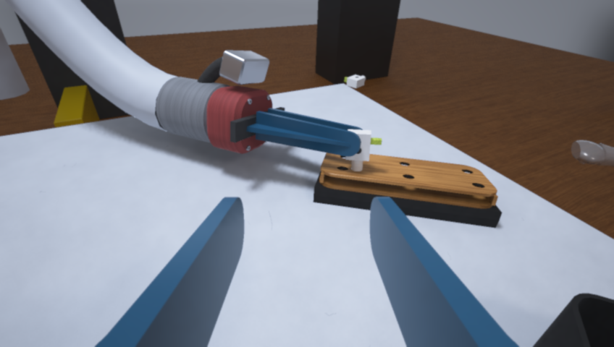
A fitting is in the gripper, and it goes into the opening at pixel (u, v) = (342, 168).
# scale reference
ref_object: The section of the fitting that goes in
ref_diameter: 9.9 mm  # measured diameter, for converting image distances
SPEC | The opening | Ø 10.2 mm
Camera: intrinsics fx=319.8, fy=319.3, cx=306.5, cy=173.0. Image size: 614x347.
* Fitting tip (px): (356, 169)
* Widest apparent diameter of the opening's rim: 11 px
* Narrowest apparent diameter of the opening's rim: 4 px
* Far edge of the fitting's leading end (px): (356, 167)
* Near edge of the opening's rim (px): (342, 170)
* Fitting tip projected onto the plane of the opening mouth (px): (356, 170)
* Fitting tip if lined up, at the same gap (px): (342, 167)

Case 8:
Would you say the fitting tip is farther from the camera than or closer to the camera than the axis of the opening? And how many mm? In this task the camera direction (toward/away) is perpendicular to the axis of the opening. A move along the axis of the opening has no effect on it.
Unclear from this view: somewhere between 9.0 mm closer and 3.0 mm farther. A closer look or another angle would help.

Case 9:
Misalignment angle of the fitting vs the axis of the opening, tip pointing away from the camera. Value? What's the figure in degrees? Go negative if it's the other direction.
1
